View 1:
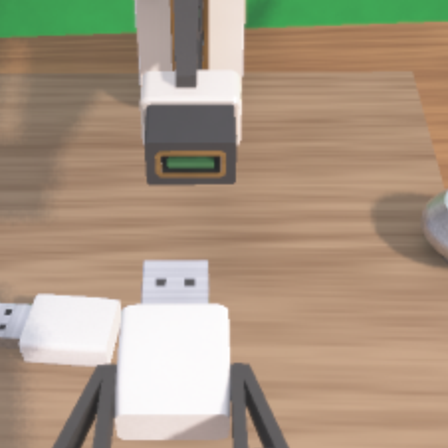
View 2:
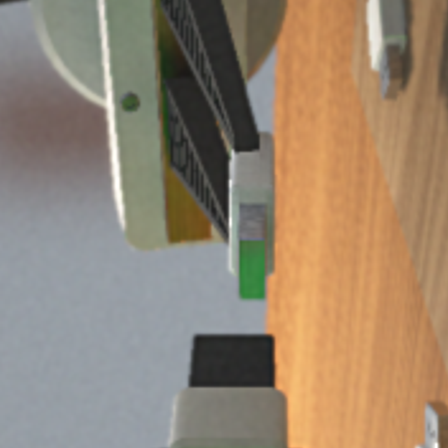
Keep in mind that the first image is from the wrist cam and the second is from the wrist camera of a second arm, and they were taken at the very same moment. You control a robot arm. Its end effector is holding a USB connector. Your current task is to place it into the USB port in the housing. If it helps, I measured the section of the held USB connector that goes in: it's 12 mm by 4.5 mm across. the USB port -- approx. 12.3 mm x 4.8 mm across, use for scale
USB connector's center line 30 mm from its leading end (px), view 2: (253, 184)
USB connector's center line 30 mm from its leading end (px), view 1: (173, 404)
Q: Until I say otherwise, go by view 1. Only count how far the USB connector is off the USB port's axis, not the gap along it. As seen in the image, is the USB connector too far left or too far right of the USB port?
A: Too far left
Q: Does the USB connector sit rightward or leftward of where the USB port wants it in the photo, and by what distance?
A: Leftward, 3 mm
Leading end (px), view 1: (176, 267)
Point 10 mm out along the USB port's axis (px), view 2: (236, 346)
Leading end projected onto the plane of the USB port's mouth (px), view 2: (249, 372)
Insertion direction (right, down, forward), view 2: [0.00, 0.56, -0.83]
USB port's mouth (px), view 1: (190, 164)
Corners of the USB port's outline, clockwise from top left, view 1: (160, 155), (220, 155), (220, 173), (161, 173)
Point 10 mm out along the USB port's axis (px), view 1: (190, 197)
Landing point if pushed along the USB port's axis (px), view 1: (178, 172)
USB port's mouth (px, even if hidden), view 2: (235, 387)
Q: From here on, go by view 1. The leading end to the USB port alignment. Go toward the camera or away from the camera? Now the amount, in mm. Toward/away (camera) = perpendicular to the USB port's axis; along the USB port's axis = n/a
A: Toward, 2 mm
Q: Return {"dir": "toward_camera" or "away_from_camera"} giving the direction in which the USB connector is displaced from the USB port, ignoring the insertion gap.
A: {"dir": "away_from_camera"}
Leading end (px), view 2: (251, 270)
